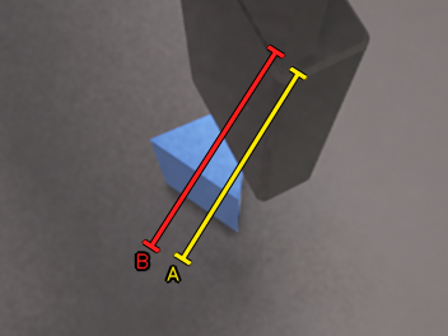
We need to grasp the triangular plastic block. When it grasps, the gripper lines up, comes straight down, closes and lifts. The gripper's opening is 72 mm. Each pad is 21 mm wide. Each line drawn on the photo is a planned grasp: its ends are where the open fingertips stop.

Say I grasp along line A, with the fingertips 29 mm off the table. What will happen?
It's held firmly, and lifts cleanly.
